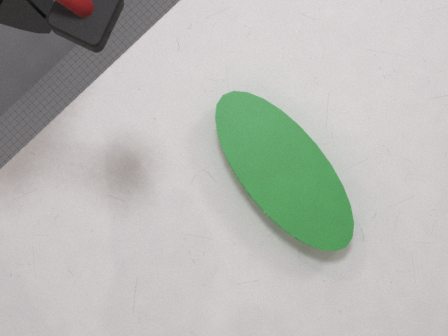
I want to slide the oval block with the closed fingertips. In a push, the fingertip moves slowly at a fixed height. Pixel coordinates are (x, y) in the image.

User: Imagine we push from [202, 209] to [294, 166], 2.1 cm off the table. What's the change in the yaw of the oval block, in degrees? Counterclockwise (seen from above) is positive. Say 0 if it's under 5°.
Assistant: 0
